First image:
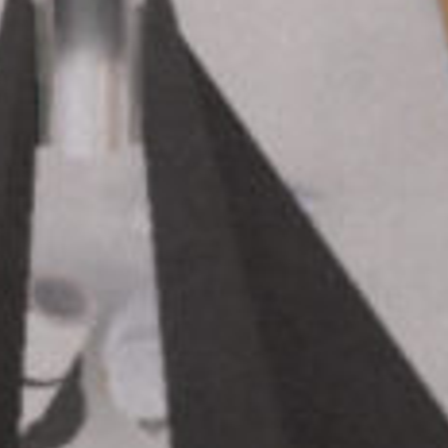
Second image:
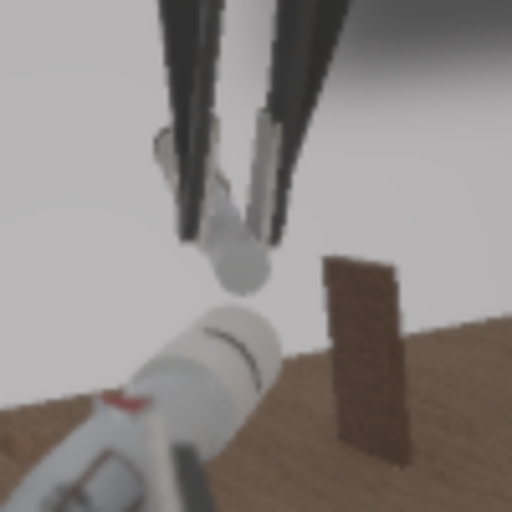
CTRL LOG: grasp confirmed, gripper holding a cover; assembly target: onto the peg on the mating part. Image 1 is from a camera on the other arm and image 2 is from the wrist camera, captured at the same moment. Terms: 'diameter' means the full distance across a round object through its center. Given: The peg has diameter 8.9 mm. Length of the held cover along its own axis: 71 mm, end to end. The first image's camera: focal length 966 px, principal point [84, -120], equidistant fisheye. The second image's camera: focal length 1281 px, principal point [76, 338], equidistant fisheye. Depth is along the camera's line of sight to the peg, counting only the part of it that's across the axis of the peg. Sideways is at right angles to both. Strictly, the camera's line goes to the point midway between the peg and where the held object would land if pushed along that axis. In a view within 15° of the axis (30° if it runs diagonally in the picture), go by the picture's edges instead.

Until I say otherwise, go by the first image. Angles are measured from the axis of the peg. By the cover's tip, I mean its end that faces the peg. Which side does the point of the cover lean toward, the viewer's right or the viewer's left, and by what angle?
The viewer's right, 22°
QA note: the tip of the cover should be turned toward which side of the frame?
Left
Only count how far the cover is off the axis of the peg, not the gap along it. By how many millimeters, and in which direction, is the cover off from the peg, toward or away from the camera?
4 mm away from the camera
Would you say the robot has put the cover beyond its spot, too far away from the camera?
Yes
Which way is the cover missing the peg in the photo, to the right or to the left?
It's missing it to the left.
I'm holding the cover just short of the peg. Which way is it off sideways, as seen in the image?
Left.
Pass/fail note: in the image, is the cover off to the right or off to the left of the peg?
Off to the left
